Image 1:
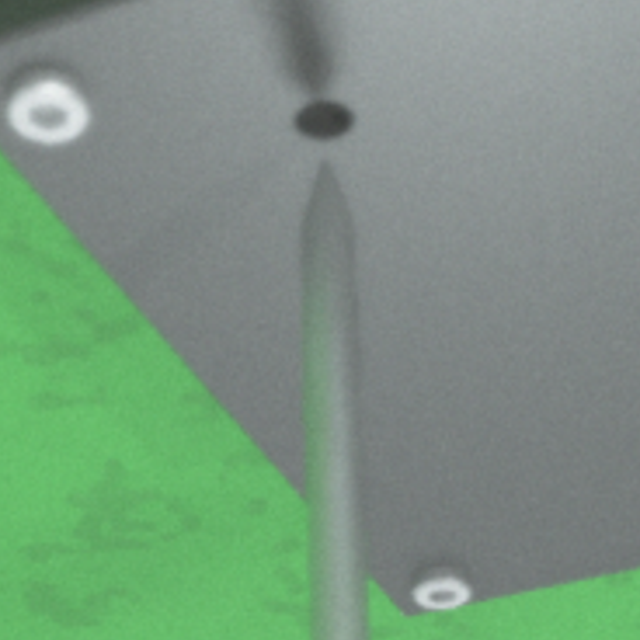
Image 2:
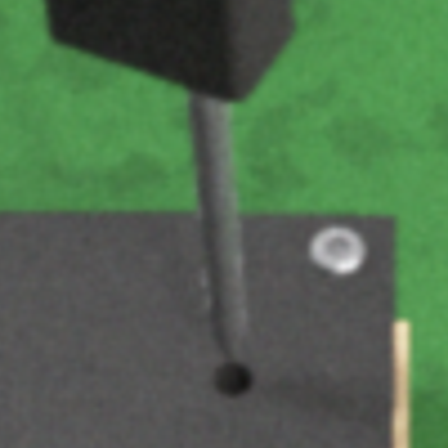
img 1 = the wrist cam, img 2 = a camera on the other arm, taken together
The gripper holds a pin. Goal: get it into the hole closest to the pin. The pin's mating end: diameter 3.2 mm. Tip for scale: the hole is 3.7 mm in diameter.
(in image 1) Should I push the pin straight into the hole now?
Yes. It's lined up and straight, so guide it straight in.
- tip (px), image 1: (325, 161)
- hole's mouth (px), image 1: (324, 120)
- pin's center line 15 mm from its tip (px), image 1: (332, 371)
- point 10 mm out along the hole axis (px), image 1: (327, 254)
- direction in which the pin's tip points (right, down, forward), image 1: [0.00, -0.89, 0.46]
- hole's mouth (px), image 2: (233, 379)
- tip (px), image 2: (230, 360)
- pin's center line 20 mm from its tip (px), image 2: (218, 220)
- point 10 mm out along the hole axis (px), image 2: (228, 314)
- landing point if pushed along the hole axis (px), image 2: (232, 379)
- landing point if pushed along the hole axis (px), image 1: (324, 121)
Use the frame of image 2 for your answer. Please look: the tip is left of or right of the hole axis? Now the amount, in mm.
0.1 mm left
